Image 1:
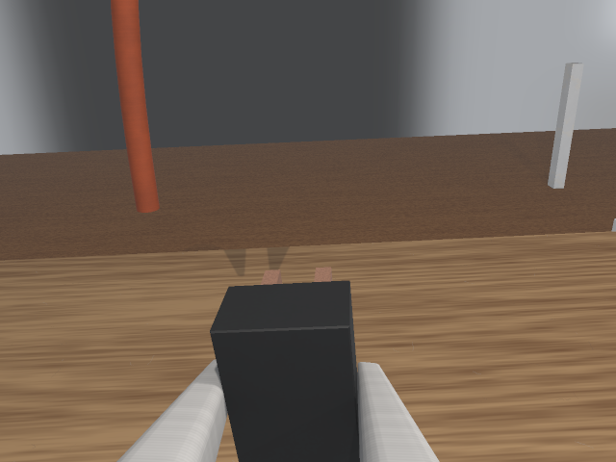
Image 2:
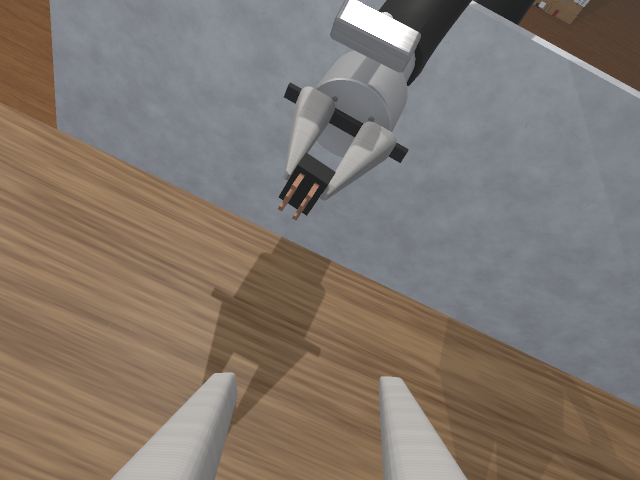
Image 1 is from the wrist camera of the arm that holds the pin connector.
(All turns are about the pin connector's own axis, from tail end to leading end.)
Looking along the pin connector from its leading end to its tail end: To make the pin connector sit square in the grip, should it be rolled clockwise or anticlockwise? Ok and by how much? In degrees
anticlockwise, 5°

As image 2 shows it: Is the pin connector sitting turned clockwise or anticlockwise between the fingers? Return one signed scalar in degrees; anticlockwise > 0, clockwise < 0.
-5

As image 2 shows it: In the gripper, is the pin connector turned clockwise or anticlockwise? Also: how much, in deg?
clockwise, 5°
